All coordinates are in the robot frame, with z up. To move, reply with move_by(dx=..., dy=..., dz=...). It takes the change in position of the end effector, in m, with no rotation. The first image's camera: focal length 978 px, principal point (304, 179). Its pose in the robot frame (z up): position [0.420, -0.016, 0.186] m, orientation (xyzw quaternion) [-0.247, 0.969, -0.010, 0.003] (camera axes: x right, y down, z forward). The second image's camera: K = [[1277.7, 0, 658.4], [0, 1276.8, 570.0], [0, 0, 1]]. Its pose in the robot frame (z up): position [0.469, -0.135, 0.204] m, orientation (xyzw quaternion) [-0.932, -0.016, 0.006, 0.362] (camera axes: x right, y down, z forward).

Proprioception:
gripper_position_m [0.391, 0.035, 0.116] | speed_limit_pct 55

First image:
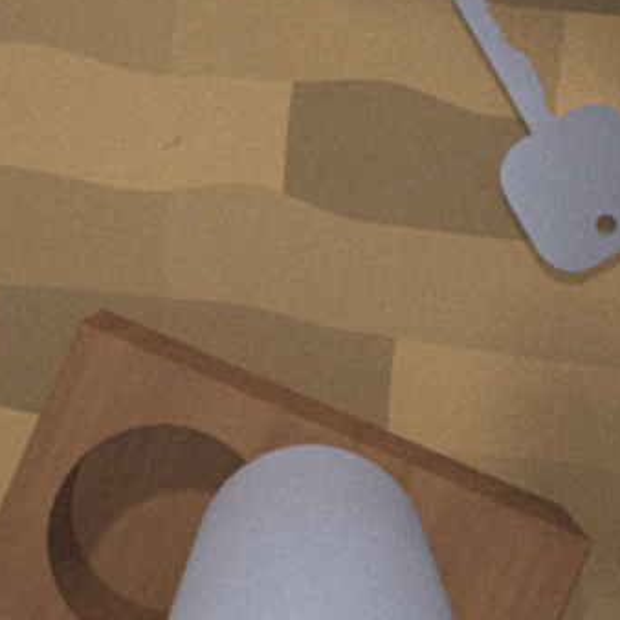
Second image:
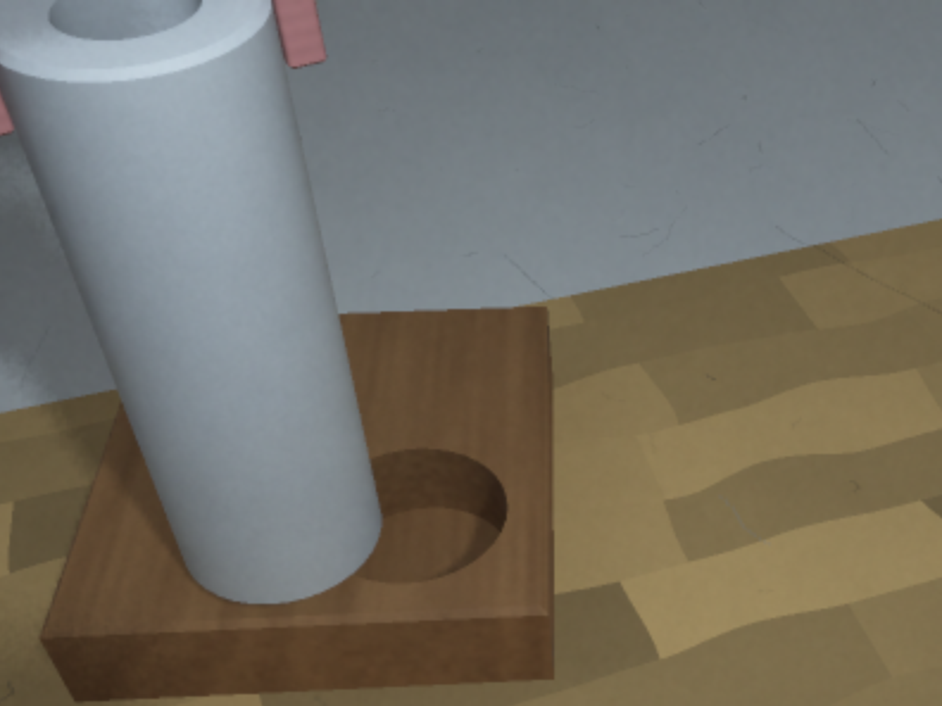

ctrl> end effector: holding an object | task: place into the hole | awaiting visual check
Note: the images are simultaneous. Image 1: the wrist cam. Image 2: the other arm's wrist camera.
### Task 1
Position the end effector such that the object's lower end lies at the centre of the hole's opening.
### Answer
move_by(dx=0.023, dy=0.010, dz=-0.004)
